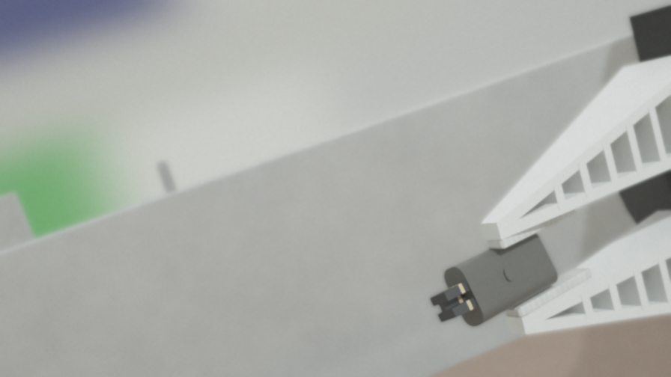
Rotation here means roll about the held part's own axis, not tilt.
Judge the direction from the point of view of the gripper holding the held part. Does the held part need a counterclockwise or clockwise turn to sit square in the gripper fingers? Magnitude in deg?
Counterclockwise, 17°
